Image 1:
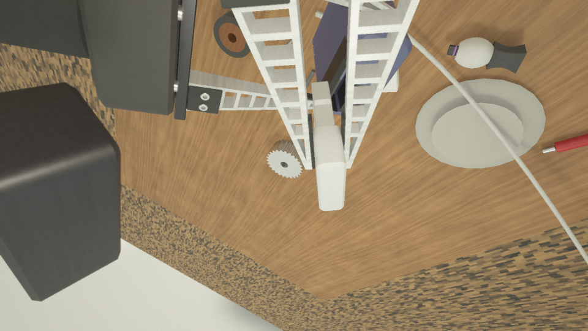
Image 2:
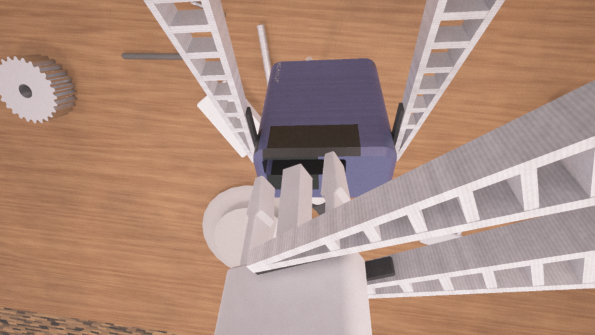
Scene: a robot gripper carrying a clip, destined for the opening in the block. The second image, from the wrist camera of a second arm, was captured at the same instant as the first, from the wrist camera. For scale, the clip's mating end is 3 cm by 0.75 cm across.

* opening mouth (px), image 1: (344, 89)
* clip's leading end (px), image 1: (320, 104)
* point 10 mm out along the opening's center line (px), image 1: (346, 102)
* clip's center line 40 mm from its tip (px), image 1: (329, 173)
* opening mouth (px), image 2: (304, 167)
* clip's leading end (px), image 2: (298, 172)
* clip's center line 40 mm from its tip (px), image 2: (289, 311)
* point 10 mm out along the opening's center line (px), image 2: (303, 188)
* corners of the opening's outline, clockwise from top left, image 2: (261, 159), (346, 158), (345, 174), (264, 175)
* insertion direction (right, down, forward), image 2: [0.05, -0.74, 0.68]
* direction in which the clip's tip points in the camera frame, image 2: [0.05, -0.74, 0.67]
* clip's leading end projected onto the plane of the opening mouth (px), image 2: (300, 137)
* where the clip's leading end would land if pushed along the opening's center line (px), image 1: (318, 83)
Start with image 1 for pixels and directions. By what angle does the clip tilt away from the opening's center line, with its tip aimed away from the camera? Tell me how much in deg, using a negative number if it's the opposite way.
0
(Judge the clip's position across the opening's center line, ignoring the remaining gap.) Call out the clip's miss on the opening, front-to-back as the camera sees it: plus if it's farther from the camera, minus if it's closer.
-7.3 mm
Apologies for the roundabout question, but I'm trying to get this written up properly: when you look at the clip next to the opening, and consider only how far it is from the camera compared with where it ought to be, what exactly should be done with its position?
Move it farther from the camera
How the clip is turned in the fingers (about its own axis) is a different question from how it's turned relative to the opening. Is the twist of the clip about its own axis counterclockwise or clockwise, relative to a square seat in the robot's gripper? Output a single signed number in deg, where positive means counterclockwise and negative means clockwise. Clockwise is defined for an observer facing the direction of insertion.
0
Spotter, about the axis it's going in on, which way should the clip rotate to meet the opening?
Clockwise
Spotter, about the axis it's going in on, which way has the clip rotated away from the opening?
Counterclockwise
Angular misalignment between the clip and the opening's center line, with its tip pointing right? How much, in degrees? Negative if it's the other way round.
-1
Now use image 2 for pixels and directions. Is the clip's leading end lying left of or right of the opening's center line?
left
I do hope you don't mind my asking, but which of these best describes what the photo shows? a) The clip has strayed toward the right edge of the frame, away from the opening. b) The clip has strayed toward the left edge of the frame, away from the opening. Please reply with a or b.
b
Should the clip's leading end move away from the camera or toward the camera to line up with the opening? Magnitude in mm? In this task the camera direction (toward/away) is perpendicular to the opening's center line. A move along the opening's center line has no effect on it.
away, 14.5 mm
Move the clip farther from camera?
Yes
